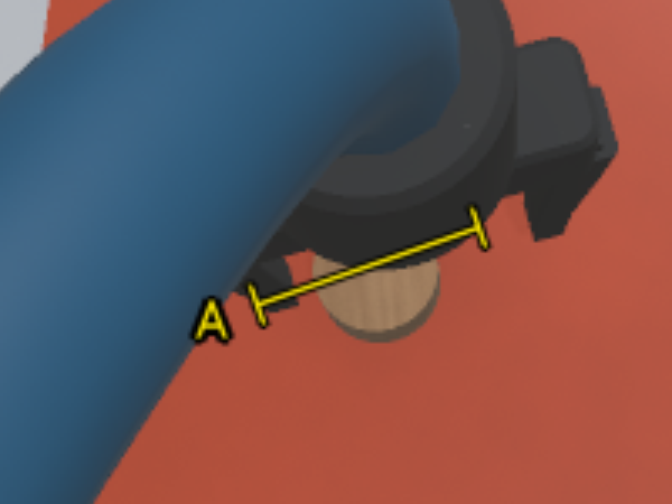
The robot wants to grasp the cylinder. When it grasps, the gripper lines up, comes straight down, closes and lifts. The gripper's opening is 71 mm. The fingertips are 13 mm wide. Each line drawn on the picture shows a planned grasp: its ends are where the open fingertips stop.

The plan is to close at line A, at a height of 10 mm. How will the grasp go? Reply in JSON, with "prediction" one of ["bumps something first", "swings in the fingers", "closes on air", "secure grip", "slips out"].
{"prediction": "secure grip"}
